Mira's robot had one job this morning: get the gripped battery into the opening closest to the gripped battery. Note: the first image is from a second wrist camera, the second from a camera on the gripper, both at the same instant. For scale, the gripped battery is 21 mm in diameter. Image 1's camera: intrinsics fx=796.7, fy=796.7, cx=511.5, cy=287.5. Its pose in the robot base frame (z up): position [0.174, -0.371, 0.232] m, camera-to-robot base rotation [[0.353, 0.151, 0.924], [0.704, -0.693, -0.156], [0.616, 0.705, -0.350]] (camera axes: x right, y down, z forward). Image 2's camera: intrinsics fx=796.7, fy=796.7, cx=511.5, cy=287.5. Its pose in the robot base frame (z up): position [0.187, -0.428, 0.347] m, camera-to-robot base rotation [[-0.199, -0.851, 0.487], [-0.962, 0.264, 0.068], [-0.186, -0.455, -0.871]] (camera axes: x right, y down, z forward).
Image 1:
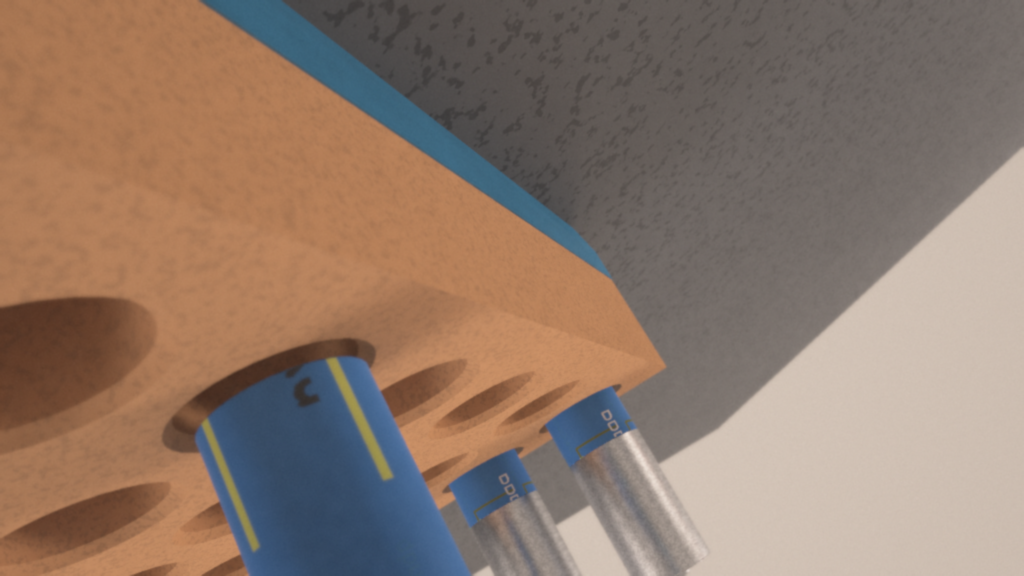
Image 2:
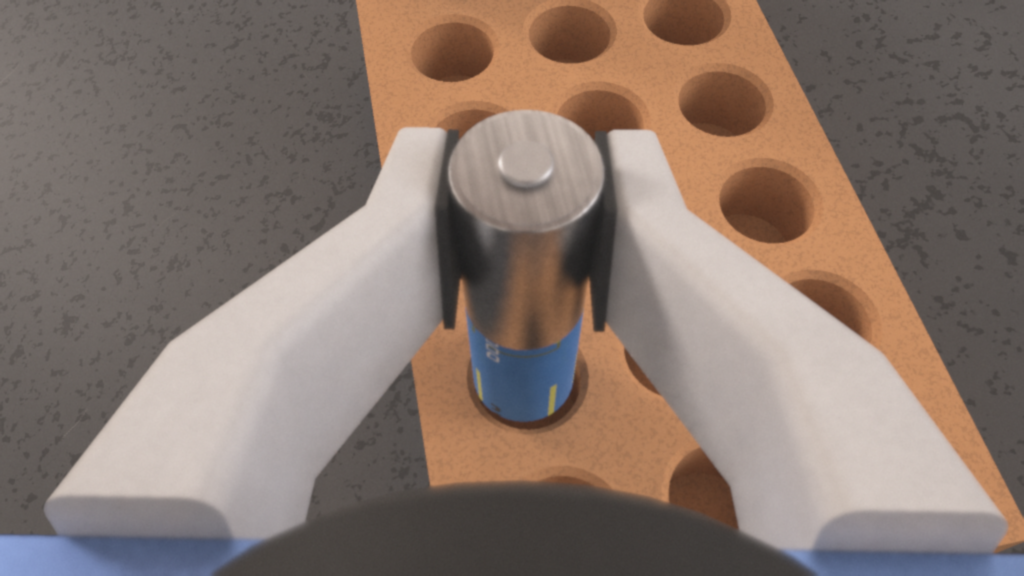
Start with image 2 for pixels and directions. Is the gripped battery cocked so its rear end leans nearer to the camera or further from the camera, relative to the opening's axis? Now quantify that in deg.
0.0°
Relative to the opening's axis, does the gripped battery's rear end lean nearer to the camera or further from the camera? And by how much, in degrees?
0.0°
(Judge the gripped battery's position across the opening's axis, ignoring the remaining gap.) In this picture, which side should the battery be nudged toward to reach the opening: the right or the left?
It should be nudged toward the right.
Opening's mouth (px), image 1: (275, 397)
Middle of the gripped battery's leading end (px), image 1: (284, 401)
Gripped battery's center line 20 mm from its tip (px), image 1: (354, 559)
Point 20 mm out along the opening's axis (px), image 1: (344, 553)
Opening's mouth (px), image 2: (527, 375)
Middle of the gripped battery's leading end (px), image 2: (523, 374)
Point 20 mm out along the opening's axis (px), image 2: (528, 334)
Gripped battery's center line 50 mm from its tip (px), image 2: (525, 246)
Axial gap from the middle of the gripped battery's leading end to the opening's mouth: 1.1 mm
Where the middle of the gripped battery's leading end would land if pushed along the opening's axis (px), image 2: (523, 377)
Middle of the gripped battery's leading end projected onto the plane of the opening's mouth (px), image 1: (280, 393)
